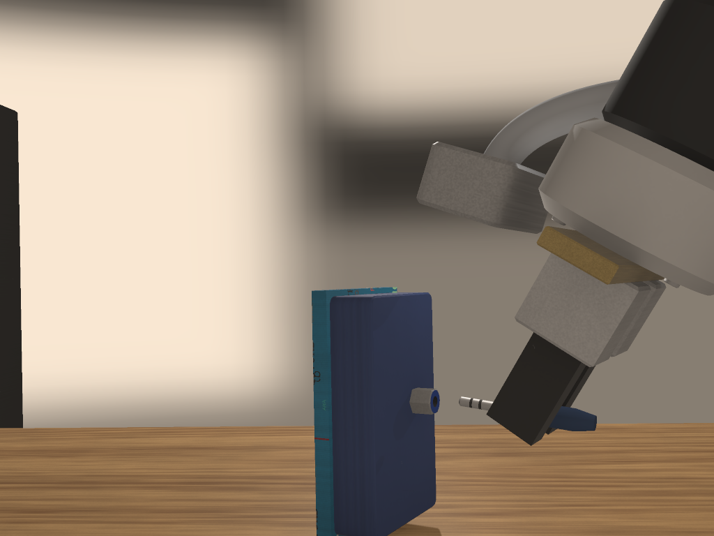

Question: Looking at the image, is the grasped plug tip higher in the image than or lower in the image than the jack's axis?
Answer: Higher

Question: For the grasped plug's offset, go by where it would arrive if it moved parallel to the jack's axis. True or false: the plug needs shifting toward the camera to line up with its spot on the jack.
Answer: True

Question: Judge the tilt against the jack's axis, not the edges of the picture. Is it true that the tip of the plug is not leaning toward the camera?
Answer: No

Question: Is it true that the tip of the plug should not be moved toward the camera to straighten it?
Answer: Yes
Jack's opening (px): (435, 401)
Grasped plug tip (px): (460, 401)
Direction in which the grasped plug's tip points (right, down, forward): [-0.89, -0.08, 0.46]
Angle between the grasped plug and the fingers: 65 degrees
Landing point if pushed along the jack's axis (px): (438, 399)
